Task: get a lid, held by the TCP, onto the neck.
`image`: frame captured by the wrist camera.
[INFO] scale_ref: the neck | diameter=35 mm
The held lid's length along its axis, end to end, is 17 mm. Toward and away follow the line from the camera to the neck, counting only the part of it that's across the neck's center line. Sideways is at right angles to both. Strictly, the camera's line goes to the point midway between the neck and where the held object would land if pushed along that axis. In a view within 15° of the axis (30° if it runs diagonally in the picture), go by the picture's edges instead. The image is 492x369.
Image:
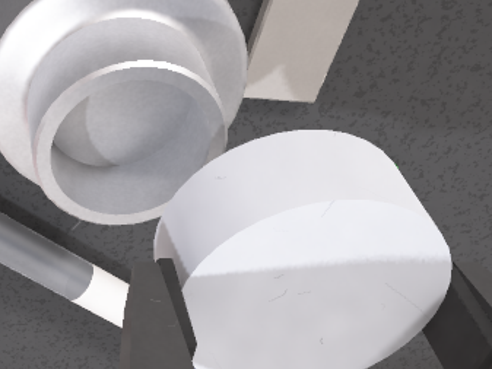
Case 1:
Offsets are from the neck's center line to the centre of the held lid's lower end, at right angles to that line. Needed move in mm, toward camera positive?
10.7 mm
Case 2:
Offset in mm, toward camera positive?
-10.7 mm
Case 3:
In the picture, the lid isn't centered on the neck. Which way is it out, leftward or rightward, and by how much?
Rightward, 17.9 mm
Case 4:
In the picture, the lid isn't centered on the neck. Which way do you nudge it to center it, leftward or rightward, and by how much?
Leftward, 17.9 mm
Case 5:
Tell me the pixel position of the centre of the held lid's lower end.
(275, 232)
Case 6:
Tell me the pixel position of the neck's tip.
(129, 151)
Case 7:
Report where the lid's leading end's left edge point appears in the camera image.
(158, 272)
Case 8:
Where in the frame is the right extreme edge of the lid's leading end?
(403, 188)
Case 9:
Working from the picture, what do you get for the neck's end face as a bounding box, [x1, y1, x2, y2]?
[36, 66, 224, 224]
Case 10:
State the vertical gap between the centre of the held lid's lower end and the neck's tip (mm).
21.0 mm
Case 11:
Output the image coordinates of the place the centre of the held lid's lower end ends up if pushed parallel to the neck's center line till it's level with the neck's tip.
(242, 159)
